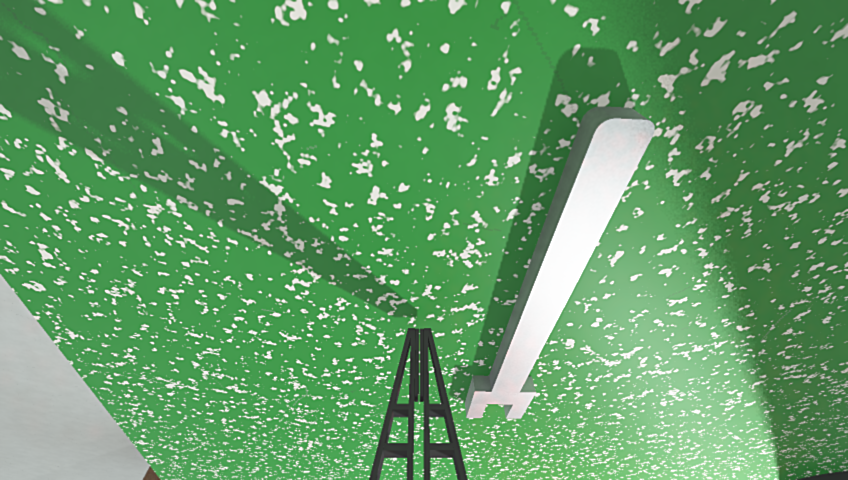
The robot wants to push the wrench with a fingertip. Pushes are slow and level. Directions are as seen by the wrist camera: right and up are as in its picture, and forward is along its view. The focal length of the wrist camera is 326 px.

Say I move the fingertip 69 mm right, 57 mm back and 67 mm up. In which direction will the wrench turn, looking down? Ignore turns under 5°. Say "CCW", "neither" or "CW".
CW

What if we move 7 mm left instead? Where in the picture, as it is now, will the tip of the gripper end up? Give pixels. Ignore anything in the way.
(402, 331)

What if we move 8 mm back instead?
(419, 337)
